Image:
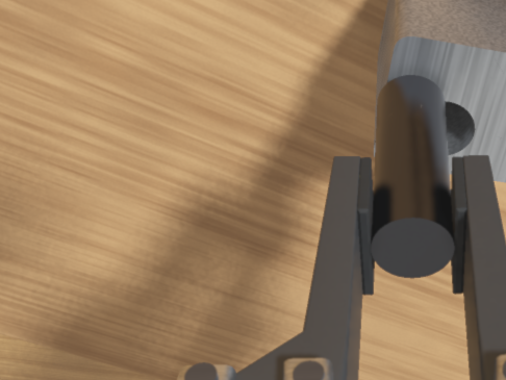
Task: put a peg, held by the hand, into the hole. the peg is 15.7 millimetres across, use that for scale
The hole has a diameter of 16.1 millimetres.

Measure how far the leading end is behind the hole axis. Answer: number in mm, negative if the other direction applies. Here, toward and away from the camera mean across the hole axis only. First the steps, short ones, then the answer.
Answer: Leading end at (411, 104), hole at (441, 129)
Gap along the axis ≈ 1.7 mm
Pushed straight in, it lands at (411, 100)
Its miss has a component of 30.2 px toward the viewer
Scale that way ≈ 3.52 px/mm
Offset = 30.2 / 3.52 = 8.6 mm
Answer: -8.6

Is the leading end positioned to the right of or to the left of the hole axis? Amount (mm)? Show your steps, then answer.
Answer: Leading end at (411, 104), hole at (441, 129)
Gap along the axis ≈ 1.7 mm
Pushed straight in, it lands at (411, 100)
Its miss has a component of 29.3 px to the left
Scale that way ≈ 4.24 px/mm
Offset = 29.3 / 4.24 = 6.9 mm
Answer: left, 6.9 mm
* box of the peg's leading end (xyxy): [377, 75, 444, 131]
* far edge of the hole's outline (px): (442, 156)
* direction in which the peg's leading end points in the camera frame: [-0.05, -0.66, 0.75]
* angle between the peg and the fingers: 0°
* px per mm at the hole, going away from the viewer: 3.4
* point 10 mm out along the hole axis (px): (442, 154)
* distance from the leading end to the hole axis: 11.0 mm
